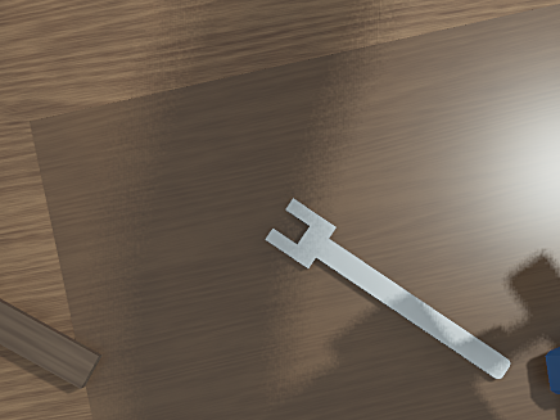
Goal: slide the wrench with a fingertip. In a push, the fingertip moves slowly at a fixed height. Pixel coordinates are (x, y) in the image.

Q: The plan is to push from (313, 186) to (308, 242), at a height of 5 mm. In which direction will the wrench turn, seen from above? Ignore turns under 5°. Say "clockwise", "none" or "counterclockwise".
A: counterclockwise
